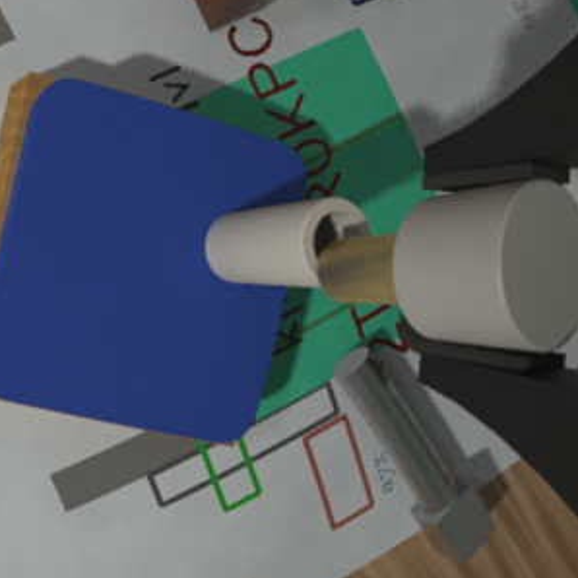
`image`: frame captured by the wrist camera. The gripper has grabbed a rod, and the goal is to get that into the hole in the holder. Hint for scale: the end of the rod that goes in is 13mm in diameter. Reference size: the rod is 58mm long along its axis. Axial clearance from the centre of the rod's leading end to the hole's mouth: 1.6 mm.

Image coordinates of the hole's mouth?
[338, 242]
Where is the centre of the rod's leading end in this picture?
[342, 270]
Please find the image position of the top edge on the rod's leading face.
[341, 239]
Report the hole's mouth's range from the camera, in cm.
15.7 cm
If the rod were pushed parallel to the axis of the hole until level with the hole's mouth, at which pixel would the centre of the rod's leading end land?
[337, 270]
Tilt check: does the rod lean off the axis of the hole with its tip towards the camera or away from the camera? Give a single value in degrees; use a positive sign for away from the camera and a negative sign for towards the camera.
1
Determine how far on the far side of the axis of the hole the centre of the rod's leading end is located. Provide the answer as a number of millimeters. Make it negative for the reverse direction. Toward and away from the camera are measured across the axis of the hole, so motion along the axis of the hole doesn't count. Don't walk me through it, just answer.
-0.3
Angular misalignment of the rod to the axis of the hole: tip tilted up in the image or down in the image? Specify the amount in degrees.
1° down
